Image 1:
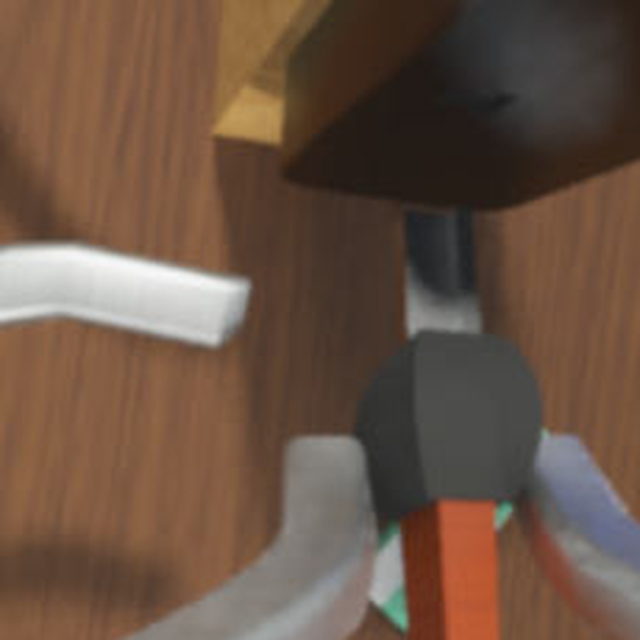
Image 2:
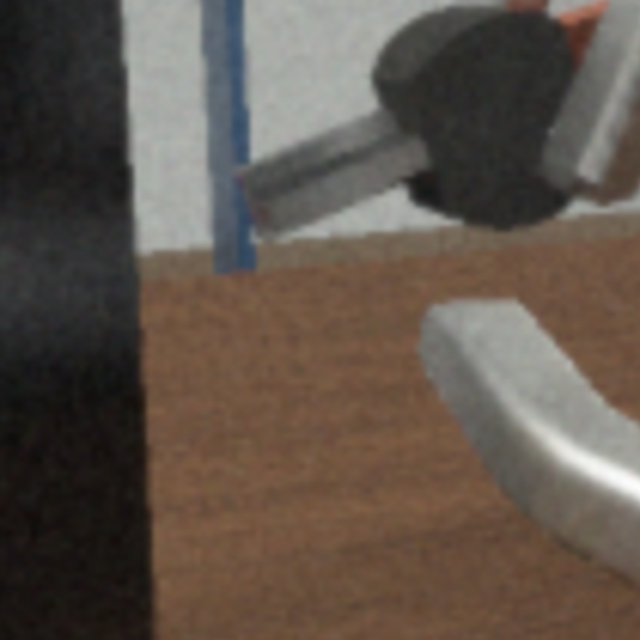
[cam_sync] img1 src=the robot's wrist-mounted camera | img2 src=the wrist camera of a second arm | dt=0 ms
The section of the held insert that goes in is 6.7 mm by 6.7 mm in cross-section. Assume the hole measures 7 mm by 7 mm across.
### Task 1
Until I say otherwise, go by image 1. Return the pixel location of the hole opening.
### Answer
(473, 100)

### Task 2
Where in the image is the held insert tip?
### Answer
(428, 218)

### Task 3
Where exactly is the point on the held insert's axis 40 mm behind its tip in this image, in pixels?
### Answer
(449, 615)

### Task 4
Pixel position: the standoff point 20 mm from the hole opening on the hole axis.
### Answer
(457, 297)

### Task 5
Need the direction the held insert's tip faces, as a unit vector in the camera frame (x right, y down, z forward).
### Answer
[-0.02, -0.95, 0.30]

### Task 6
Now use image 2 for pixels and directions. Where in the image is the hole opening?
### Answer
(110, 187)

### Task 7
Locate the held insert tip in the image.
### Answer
(258, 211)

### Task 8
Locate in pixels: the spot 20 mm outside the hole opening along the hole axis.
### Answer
(336, 167)

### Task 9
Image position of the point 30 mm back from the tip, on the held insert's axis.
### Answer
(554, 84)

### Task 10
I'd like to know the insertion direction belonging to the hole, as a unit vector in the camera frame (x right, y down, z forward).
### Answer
[-0.99, 0.09, -0.13]

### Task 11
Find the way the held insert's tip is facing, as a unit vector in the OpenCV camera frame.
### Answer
[-0.92, 0.39, -0.08]

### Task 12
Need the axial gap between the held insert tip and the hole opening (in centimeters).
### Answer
1.2 cm

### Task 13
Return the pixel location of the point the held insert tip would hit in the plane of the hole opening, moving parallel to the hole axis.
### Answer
(119, 224)

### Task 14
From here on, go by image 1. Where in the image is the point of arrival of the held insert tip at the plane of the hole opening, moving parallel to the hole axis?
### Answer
(438, 103)

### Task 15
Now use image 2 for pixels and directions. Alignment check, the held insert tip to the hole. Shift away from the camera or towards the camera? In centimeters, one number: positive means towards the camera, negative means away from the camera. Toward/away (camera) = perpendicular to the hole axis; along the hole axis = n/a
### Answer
-0.2

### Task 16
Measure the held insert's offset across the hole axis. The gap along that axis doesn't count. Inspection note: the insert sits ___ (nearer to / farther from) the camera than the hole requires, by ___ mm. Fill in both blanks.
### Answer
Nearer to, 2 mm

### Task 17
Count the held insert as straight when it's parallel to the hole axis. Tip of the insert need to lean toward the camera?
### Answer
Yes

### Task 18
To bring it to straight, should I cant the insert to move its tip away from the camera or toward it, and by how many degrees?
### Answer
Tip toward the camera, 2.3°

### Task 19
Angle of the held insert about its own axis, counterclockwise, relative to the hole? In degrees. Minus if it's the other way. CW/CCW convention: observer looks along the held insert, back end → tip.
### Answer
0.8

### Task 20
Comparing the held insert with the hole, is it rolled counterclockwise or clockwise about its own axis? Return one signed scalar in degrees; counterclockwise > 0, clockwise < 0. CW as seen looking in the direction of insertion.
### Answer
0.8

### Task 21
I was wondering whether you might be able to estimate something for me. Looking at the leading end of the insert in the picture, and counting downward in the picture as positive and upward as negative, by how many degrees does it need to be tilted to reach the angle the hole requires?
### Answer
-17.3°

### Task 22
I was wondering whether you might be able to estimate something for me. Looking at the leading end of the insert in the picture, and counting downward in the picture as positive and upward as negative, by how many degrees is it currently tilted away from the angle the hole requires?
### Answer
+17.3°
